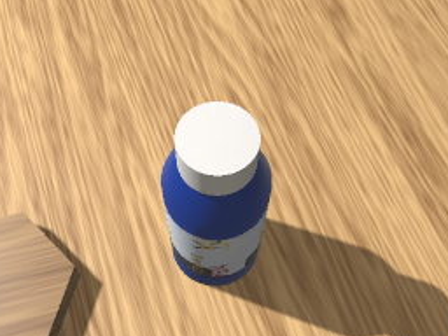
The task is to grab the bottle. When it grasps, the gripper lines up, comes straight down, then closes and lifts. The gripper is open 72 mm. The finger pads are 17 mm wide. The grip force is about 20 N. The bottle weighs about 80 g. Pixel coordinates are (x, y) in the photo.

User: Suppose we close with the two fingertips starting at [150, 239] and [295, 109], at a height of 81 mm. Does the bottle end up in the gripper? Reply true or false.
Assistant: true
